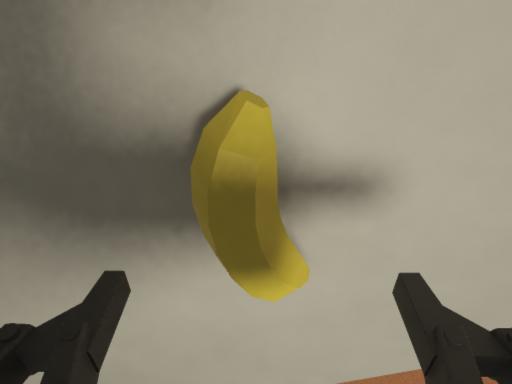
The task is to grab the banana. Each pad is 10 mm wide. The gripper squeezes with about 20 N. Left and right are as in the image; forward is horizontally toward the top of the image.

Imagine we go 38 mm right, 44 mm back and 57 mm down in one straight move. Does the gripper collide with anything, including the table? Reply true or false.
true
